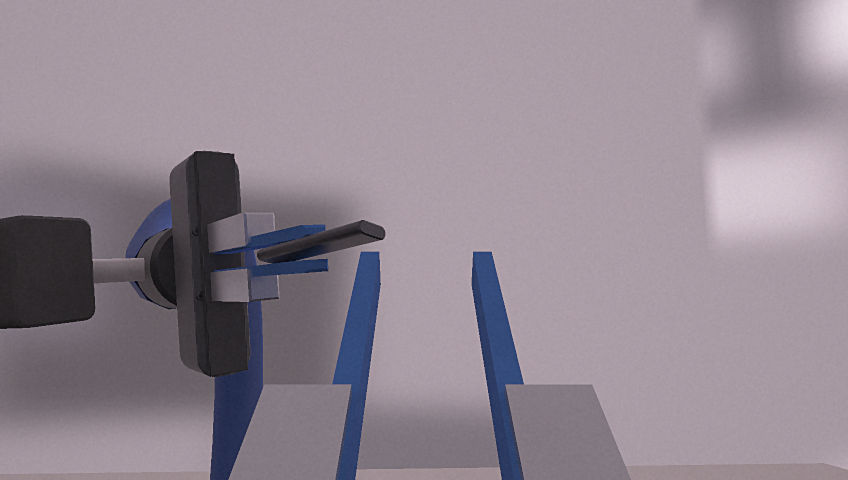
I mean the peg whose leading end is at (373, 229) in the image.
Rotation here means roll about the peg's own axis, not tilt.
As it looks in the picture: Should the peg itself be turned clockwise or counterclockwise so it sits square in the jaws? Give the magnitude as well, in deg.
Counterclockwise, 15.7°
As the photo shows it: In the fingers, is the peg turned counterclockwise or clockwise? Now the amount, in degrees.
Clockwise, 15.7°
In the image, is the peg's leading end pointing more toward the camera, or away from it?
Toward
